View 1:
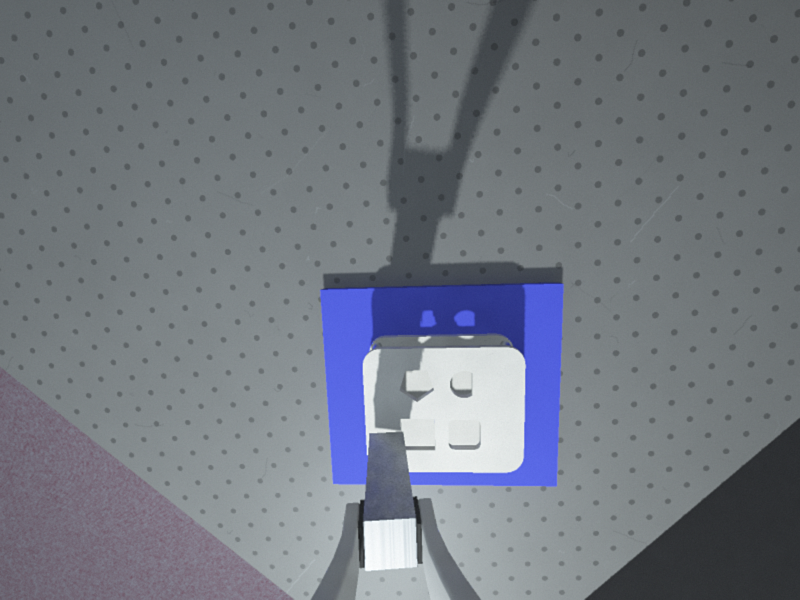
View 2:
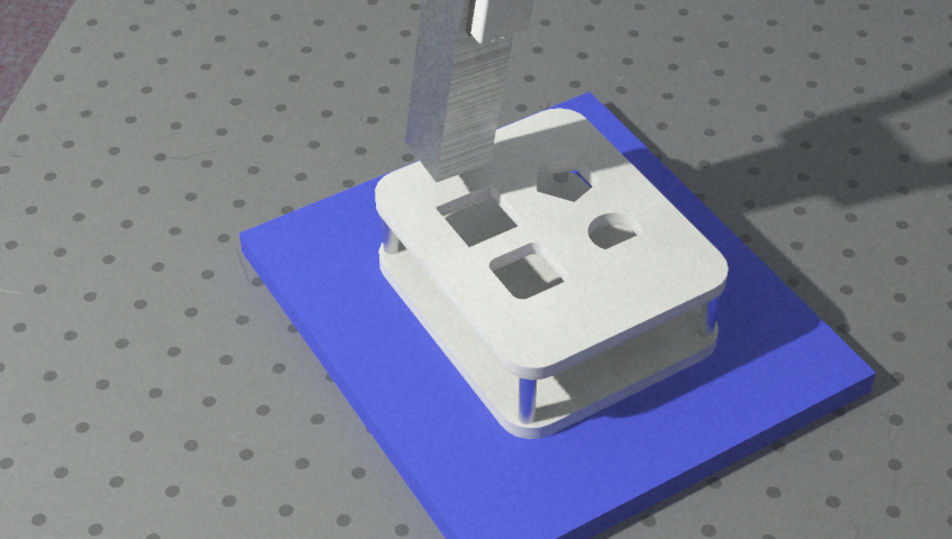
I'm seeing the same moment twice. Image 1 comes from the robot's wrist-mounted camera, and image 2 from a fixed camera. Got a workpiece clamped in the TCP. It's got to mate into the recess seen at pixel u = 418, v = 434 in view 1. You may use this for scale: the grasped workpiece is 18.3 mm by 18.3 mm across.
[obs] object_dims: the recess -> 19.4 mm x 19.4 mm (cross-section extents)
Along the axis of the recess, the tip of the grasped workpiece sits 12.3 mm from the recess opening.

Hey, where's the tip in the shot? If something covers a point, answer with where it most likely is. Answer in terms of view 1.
(386, 448)

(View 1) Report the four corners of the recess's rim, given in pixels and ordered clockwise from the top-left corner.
(400, 418), (434, 418), (435, 450), (401, 450)

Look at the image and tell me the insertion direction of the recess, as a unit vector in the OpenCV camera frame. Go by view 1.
[0.06, -0.15, 0.99]

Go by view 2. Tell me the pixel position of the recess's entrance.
(480, 215)

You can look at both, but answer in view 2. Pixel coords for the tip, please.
(447, 152)

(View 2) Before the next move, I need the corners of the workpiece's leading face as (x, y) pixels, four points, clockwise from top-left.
(404, 141), (458, 123), (490, 163), (436, 183)

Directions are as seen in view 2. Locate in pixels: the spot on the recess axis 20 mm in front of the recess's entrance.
(480, 164)

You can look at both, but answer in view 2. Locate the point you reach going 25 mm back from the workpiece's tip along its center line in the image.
(456, 90)

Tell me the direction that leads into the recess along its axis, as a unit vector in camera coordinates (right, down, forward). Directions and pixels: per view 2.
[0.00, 0.69, 0.72]

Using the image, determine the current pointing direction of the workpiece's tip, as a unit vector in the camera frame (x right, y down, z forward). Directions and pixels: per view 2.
[-0.12, 0.64, 0.76]

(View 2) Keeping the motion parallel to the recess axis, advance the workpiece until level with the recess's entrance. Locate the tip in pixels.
(448, 183)

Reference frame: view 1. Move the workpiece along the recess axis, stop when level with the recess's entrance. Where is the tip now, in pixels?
(389, 436)

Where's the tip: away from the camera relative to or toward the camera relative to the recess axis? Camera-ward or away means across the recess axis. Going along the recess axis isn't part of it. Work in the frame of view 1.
Away

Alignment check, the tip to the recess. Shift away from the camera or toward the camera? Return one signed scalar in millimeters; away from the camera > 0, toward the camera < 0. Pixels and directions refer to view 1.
-3

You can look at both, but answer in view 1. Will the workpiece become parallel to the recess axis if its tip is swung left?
No

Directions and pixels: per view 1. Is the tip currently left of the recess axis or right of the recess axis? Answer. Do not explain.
Left

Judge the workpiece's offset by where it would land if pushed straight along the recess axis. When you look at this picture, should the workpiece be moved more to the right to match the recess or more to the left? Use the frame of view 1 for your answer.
right

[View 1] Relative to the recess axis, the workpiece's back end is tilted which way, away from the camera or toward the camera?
Toward

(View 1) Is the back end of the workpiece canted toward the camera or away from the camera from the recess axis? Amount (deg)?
5 degrees toward

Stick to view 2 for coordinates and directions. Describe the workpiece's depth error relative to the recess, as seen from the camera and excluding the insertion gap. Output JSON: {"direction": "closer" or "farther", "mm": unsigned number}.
{"direction": "farther", "mm": 14}

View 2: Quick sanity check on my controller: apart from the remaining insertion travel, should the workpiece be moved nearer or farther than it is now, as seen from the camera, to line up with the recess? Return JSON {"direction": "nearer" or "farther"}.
{"direction": "nearer"}

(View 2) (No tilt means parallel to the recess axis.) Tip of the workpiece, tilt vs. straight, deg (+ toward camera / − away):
-4°

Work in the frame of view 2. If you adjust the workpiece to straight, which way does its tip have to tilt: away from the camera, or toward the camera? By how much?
Toward the camera, 4 degrees
